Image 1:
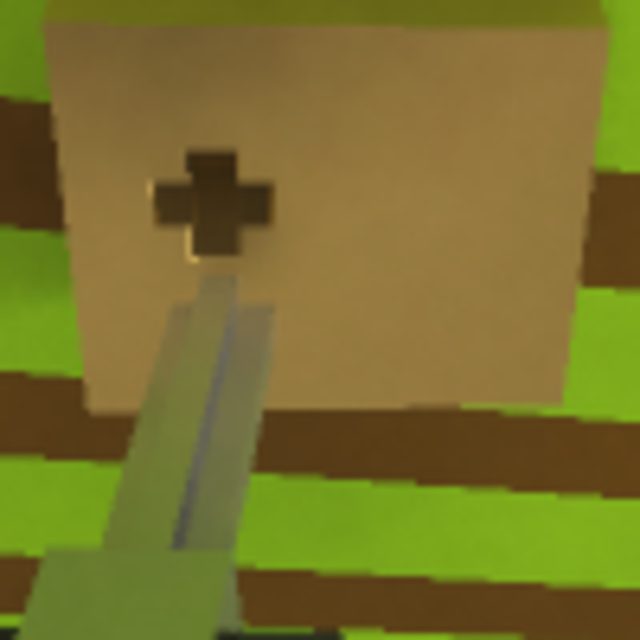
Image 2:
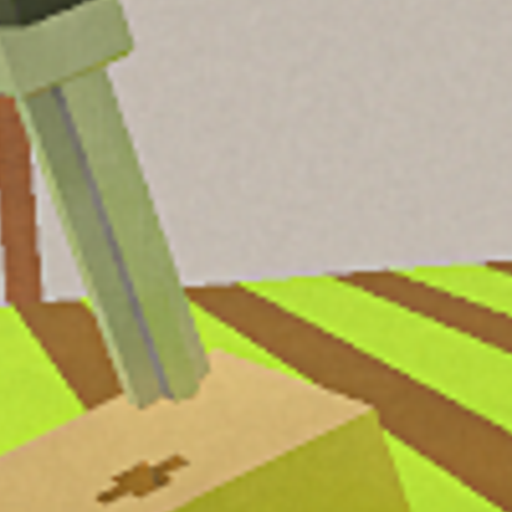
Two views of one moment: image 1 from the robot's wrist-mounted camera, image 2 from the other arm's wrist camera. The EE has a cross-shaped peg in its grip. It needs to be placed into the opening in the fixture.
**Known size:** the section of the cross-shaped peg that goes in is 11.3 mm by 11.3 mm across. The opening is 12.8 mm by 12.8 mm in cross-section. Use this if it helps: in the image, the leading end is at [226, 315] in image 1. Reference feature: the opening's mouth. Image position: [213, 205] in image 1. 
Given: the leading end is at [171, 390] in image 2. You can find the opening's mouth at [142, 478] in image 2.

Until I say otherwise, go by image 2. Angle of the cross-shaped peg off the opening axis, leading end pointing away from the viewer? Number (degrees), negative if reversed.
7
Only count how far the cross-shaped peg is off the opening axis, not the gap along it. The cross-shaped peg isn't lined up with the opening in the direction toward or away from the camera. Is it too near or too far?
Too far
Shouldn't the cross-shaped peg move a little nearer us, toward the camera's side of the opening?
Yes
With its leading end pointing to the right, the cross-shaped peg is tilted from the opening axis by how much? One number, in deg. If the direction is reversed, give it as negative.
-2
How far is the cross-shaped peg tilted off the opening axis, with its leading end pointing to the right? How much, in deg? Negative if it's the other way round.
-2
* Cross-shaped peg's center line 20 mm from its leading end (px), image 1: [198, 428]
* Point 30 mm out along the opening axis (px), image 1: [208, 364]
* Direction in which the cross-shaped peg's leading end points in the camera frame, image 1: [0.04, -0.66, 0.75]
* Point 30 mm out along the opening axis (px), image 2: [55, 274]
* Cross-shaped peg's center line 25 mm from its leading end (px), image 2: [110, 222]
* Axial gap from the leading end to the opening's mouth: 8.8 mm
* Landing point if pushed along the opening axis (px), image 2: [195, 448]
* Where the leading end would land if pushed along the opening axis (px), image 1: [227, 272]
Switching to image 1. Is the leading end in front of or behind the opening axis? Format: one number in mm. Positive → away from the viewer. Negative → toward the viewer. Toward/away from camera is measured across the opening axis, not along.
8.5
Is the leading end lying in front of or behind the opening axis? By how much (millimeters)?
8.5 mm behind
